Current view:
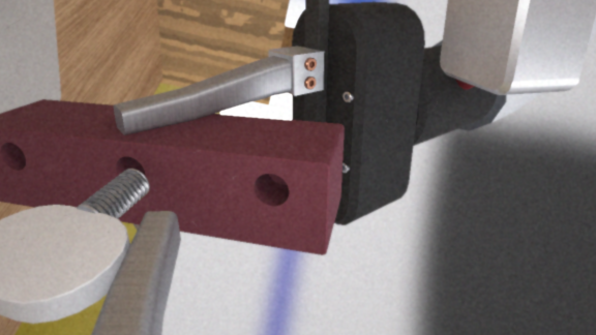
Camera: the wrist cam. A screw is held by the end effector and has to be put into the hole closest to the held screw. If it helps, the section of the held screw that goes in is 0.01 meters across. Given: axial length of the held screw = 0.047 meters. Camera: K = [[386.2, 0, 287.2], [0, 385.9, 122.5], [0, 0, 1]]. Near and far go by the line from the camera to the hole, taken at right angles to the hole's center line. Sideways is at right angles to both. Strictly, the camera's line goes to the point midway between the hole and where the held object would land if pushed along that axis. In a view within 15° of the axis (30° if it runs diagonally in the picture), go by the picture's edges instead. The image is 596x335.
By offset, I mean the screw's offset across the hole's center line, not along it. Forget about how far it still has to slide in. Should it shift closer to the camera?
No
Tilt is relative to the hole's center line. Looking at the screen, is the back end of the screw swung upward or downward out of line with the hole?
downward
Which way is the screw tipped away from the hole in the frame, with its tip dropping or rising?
rising
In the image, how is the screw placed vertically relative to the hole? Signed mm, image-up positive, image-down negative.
-3.6 mm
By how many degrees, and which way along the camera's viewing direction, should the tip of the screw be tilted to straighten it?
7° away from the camera
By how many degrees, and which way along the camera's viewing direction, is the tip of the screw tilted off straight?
7° toward the camera
